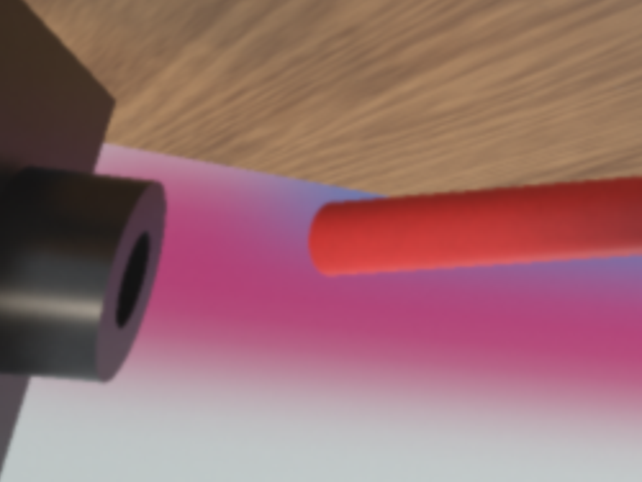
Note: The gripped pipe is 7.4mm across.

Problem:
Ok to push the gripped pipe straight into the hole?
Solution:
Not yet. Swing the gripped pipe's rear end 8 deg down in the image and 32 deg away from the camera, pivoting on its tip. Move the gripped pipe 6.1 mm down in the image and 5.9 mm away from the camera. Then push it straight in.

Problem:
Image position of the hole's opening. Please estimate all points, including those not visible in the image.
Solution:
x=133, y=279

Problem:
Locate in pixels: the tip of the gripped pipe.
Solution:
x=331, y=238

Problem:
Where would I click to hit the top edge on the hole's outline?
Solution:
x=146, y=230

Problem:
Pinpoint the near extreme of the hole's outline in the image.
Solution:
x=121, y=279

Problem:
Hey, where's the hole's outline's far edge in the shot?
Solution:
x=144, y=279

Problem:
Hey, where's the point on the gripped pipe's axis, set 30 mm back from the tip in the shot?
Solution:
x=592, y=218

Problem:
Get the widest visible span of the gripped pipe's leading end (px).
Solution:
74 px

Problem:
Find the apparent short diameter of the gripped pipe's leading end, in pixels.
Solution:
45 px

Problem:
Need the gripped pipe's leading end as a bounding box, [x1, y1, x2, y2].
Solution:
[308, 201, 353, 275]

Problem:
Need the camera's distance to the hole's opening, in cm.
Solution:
15.7 cm

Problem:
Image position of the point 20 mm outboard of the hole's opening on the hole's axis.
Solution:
x=332, y=300

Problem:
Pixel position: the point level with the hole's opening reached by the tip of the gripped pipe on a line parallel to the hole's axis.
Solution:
x=135, y=216

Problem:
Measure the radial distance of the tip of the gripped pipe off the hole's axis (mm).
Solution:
8.5 mm
